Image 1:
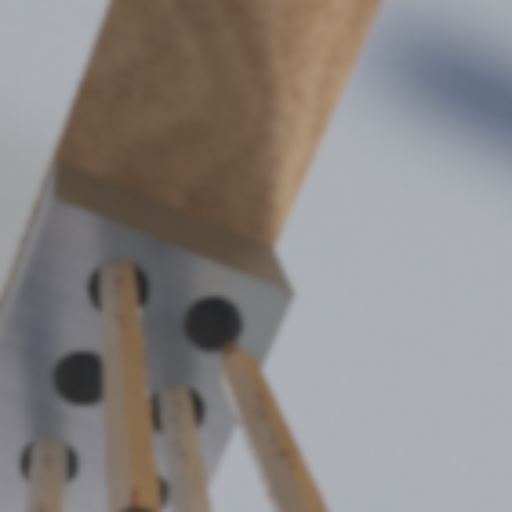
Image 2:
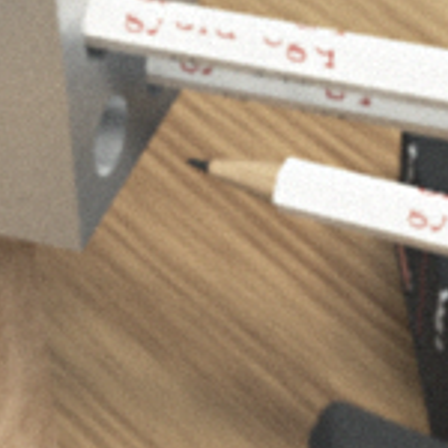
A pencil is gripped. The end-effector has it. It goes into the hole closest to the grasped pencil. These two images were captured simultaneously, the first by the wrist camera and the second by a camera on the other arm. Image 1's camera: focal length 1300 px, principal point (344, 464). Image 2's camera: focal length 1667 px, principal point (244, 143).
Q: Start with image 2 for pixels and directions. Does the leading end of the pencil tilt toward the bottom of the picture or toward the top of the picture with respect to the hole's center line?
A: up
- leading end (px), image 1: (226, 341)
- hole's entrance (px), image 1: (213, 324)
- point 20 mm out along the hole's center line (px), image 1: (223, 362)
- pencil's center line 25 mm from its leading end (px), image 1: (250, 397)
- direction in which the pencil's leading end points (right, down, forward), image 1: [-0.23, -0.43, 0.87]
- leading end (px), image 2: (188, 161)
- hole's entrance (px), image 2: (110, 134)
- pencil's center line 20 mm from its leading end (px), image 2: (332, 197)
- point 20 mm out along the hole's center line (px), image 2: (254, 163)
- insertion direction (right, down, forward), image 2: [-0.95, -0.19, 0.26]
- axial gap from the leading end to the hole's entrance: 11 mm
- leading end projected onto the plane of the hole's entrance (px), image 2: (108, 145)
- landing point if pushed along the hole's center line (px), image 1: (220, 320)
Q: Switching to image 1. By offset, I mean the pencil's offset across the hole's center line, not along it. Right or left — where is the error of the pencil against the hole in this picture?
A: Right
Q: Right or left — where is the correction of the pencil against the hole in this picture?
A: Left
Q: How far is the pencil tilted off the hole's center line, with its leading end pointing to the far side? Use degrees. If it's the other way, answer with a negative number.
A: -2
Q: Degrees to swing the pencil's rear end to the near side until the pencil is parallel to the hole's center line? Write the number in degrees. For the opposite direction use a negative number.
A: 2
